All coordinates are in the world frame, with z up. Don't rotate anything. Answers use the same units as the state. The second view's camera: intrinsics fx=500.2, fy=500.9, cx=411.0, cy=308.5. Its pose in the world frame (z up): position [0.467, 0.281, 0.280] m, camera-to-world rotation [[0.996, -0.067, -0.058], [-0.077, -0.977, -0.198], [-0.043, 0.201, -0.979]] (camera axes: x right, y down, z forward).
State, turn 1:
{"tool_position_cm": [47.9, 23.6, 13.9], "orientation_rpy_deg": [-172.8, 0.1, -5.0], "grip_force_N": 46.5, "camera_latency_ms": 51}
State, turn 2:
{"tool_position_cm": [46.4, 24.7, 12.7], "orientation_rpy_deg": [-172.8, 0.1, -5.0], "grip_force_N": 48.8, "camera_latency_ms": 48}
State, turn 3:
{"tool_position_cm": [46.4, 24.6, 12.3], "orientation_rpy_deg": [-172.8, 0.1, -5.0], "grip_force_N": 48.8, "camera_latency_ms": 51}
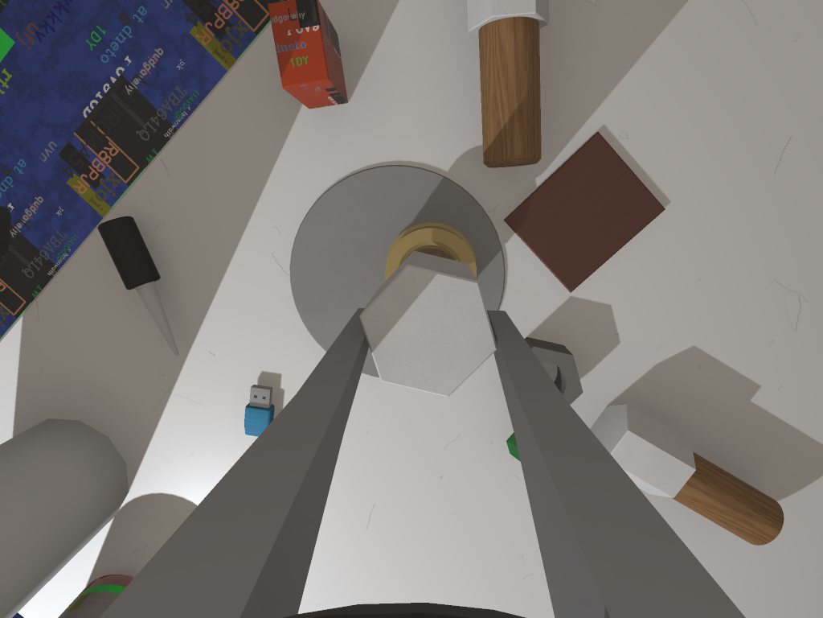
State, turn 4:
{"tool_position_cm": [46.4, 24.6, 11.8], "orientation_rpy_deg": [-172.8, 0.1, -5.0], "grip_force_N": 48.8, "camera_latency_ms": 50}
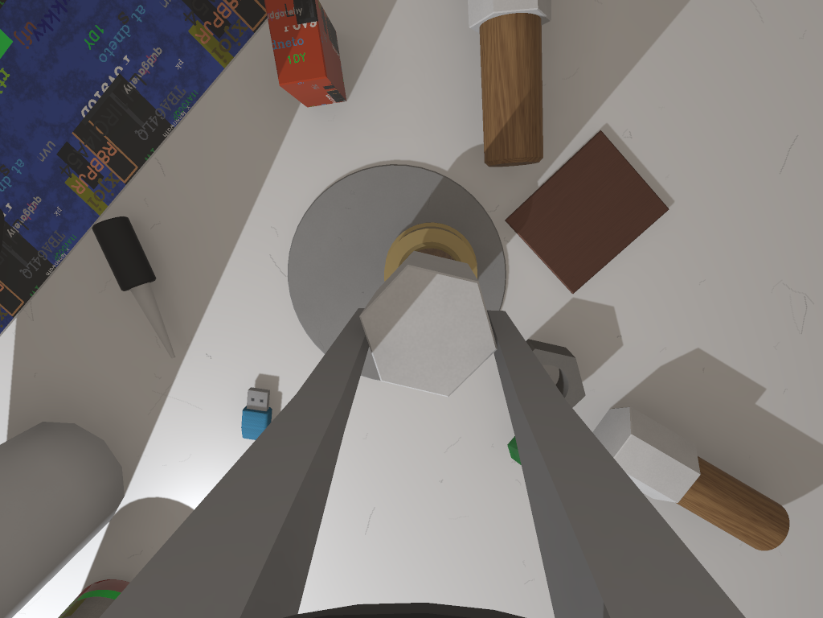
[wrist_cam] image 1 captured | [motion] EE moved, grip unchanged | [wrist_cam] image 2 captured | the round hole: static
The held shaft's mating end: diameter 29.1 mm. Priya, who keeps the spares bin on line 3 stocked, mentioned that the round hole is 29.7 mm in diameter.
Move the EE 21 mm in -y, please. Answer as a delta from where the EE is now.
[0.0, -2.1, 0.0]
